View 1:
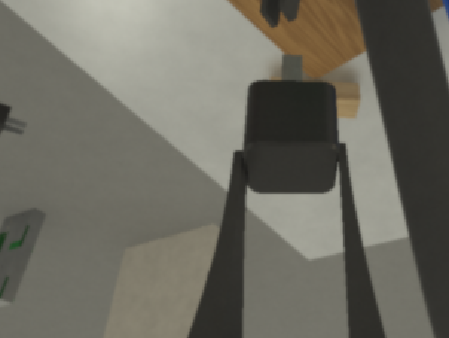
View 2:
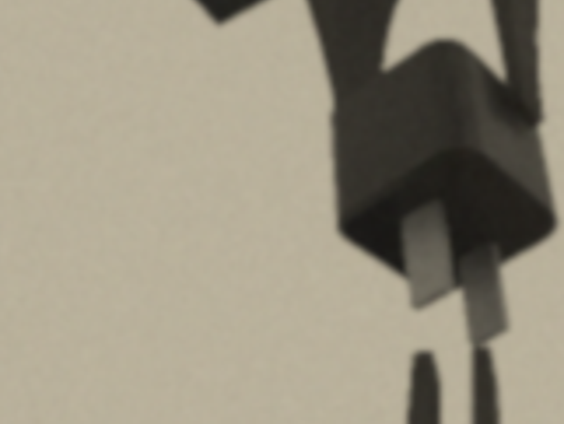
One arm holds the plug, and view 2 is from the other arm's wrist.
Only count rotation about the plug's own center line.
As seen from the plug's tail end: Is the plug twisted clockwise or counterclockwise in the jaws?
Clockwise
